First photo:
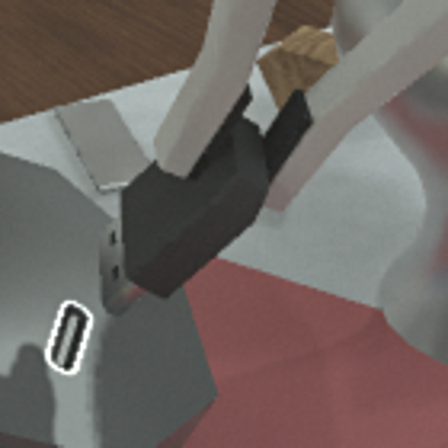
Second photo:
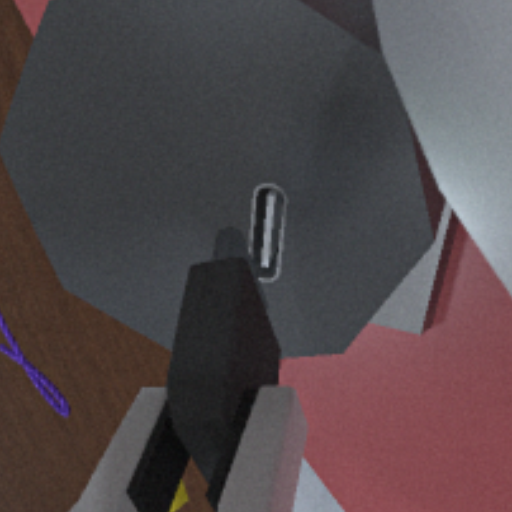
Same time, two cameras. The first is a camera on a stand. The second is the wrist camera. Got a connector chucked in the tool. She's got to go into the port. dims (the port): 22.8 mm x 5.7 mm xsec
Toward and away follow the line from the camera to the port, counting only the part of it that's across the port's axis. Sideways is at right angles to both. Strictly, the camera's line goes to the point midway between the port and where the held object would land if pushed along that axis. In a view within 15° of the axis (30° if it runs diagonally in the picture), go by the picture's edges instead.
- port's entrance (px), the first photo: (69, 336)
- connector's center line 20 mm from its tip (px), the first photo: (173, 217)
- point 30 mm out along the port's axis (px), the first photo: (142, 228)
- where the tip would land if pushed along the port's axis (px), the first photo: (71, 330)
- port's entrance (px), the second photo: (266, 234)
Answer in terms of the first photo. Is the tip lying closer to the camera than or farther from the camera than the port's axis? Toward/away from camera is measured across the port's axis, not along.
farther
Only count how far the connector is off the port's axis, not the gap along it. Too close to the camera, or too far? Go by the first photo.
Too far.
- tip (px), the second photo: (243, 271)
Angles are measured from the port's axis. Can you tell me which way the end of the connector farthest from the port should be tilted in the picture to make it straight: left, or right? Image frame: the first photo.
Left
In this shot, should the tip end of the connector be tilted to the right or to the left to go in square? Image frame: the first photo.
It should be tilted to the right.
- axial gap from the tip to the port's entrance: 15.7 mm
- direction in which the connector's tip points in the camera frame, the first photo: [-0.68, 0.61, 0.41]
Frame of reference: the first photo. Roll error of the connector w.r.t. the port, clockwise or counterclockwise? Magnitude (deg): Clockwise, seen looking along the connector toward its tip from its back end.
18° counterclockwise
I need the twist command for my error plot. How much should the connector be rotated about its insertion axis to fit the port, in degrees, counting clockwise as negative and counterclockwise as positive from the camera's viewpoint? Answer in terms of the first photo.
-18°
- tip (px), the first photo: (108, 274)
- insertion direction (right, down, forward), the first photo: [-0.52, 0.77, 0.38]
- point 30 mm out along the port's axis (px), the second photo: (218, 329)
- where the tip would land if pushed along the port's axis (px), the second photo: (267, 225)
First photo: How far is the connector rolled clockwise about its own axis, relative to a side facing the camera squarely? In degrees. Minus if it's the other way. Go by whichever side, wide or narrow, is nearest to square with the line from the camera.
-35
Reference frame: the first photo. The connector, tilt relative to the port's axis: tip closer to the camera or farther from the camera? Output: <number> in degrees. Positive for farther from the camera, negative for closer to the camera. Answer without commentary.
3
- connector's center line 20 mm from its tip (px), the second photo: (230, 351)
